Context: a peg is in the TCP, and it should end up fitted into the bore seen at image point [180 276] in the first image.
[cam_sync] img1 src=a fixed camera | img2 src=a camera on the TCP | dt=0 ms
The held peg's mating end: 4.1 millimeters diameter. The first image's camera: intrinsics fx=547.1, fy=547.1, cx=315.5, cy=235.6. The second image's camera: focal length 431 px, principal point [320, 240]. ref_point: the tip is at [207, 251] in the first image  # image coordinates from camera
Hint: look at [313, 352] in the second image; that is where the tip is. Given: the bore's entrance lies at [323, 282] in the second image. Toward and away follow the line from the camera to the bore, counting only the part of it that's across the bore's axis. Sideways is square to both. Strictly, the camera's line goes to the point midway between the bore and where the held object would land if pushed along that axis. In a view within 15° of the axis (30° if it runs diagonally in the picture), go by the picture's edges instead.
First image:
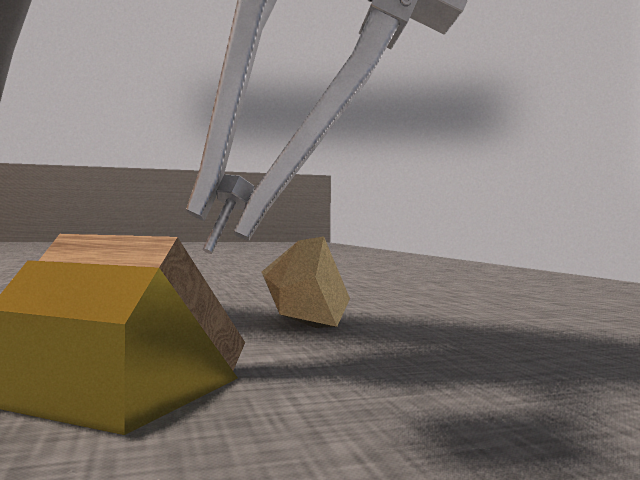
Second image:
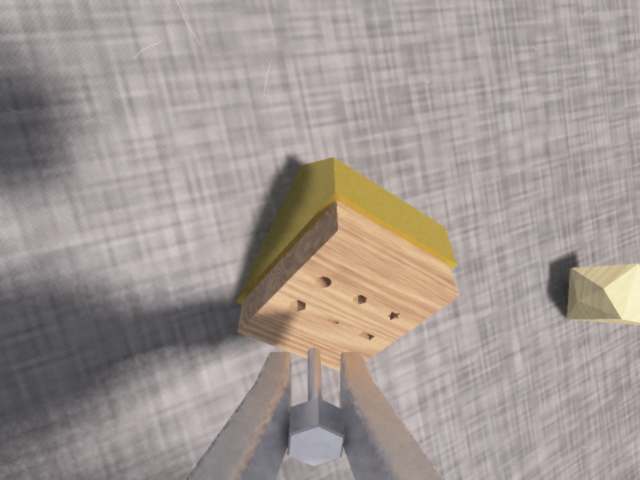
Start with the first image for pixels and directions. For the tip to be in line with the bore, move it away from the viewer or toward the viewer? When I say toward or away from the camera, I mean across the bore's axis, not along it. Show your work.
The first image: tip at [207, 251], bore at [180, 276]
The second image: tip at [313, 352], bore at [323, 282]
Let g be the gap along the axis, d the offset away from the first image's camera, and s the offset to the right in the first image
s ≈ 4.1 mm
In the first image it looks 13.5 mm out along the axis: 0.87 g - 0.49 d + 0.01 s = 13.5
In the second image it looks 21.7 mm out along the axis: 0.75 g + 0.66 d + 0.07 s = 21.7
Solving: g = 20.6 mm, d = 9.1 mm
So: toward
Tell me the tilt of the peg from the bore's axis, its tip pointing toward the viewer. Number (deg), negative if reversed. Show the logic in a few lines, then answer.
Tip at [207, 251]
30 mm back along its center line: [236, 189]
If it were straight, that would be at [235, 199]
The difference has a component of 11.2 px toward the viewer
At about 1.49 px/mm, that's 11.2 / 1.49 = 7.5 mm
Its rear end leans asin(7.5 / 30) = 14° that way, so its tip points away from the viewer
So: -14
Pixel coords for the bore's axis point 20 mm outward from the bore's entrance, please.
[203, 236]
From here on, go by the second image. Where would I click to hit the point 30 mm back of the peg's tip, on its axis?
[315, 436]
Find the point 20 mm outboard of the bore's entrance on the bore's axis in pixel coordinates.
[323, 332]
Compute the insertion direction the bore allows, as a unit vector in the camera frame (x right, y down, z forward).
[0.00, -0.68, 0.74]
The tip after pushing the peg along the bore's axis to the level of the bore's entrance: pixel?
[314, 300]
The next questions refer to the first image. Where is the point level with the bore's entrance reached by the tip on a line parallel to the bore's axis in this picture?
[185, 292]
